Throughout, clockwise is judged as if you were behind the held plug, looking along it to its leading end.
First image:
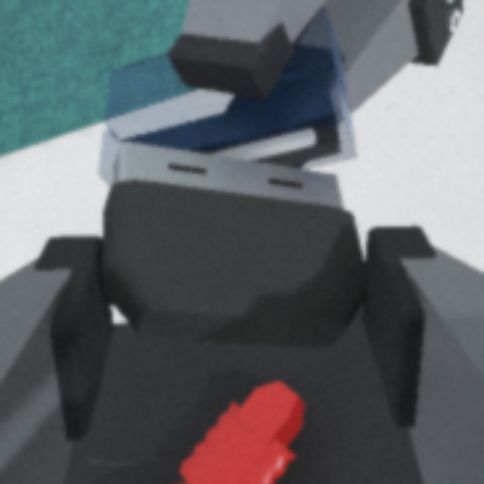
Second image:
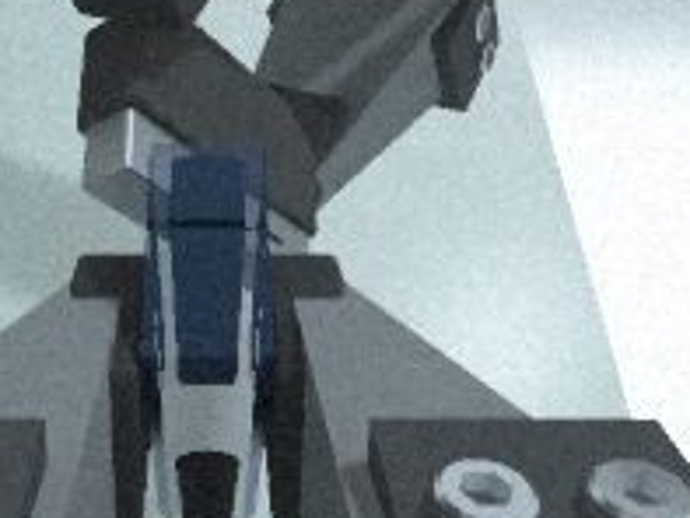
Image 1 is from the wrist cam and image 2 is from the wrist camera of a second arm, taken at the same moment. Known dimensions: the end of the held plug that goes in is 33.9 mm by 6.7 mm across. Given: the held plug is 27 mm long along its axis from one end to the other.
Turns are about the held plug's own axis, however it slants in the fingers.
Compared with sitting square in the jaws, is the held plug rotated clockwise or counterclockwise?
Clockwise

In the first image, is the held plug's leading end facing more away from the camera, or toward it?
Away
